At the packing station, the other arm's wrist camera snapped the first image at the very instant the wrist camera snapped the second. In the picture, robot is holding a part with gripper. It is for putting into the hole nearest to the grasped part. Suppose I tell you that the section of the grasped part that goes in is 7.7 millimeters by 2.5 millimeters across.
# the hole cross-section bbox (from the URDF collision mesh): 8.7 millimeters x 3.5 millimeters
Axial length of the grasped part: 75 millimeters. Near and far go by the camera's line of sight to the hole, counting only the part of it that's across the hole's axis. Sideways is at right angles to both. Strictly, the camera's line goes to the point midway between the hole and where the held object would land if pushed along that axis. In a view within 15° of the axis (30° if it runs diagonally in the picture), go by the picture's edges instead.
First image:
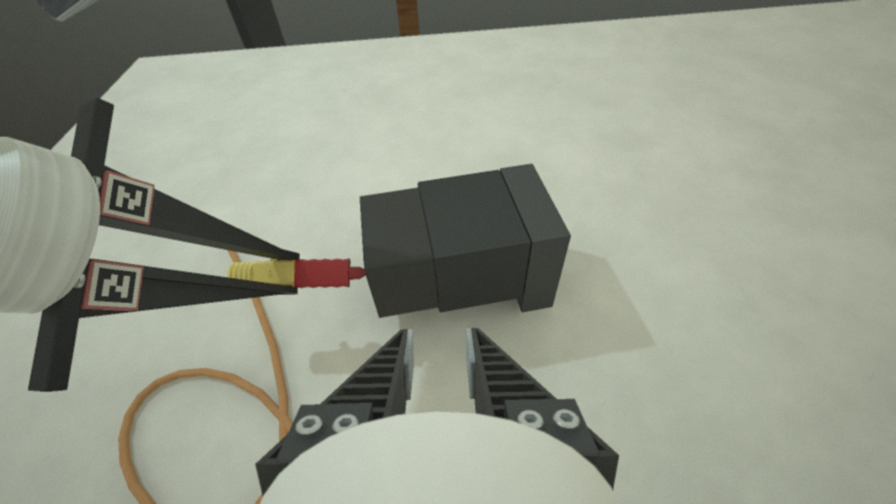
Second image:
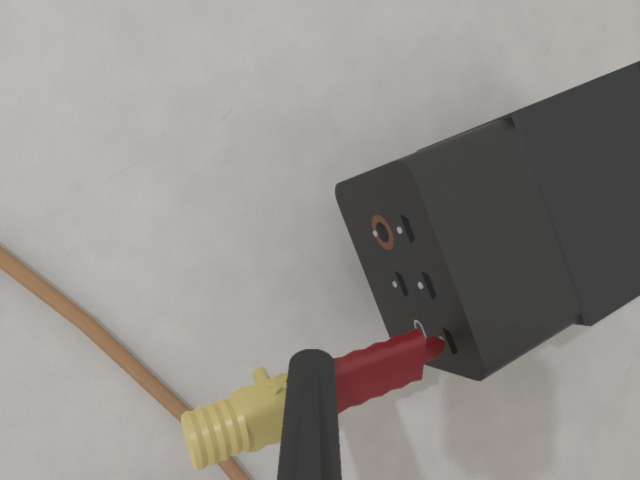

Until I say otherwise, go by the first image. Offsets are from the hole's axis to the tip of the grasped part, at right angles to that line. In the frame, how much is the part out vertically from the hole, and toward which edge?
2.0 mm, toward the bottom edge
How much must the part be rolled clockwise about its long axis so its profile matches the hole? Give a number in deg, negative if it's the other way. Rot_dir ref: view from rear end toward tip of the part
-30
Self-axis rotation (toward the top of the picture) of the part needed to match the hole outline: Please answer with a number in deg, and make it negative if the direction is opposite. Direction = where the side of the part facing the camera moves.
30
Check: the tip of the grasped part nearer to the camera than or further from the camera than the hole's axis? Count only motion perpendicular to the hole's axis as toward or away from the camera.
further
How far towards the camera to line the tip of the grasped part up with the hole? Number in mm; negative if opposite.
1.2
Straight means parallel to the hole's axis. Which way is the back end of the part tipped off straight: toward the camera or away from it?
The back end is tipped away from the camera.
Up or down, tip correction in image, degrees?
Up 9°
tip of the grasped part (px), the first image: (365, 272)
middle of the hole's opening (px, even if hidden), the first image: (367, 268)
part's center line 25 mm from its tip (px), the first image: (321, 273)
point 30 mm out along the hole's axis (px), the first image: (314, 277)
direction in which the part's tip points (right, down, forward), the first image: [1.00, -0.02, 0.02]
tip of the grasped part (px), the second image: (443, 345)
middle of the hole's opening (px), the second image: (450, 341)
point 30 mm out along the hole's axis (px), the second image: (364, 390)
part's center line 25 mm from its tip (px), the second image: (370, 373)
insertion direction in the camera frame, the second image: [0.86, -0.37, 0.35]
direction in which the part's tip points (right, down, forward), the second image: [0.89, -0.22, 0.41]
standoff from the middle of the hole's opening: 1.6 mm
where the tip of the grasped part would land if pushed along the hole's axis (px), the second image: (447, 342)
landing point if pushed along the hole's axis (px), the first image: (367, 272)
